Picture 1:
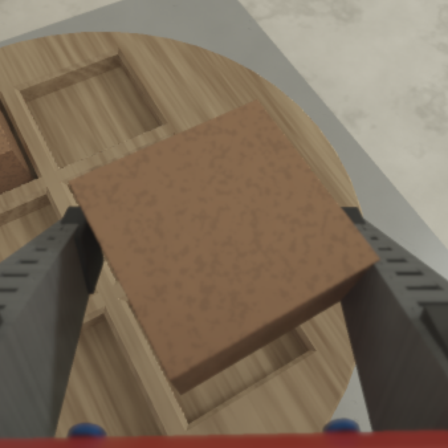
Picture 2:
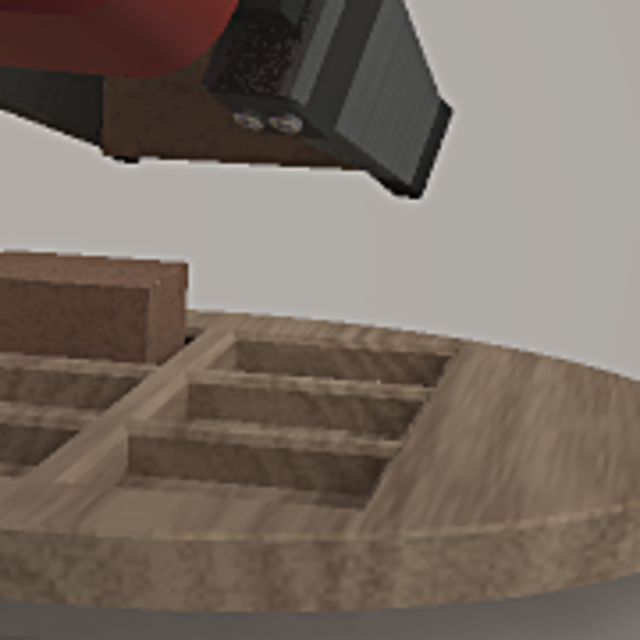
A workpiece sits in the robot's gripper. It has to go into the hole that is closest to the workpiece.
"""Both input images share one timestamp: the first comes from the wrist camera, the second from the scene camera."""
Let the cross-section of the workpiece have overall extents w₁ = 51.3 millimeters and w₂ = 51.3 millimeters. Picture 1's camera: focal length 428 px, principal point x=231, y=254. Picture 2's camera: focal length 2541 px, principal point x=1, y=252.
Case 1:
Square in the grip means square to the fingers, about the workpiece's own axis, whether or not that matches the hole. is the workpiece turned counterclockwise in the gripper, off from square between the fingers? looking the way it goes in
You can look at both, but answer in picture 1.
yes
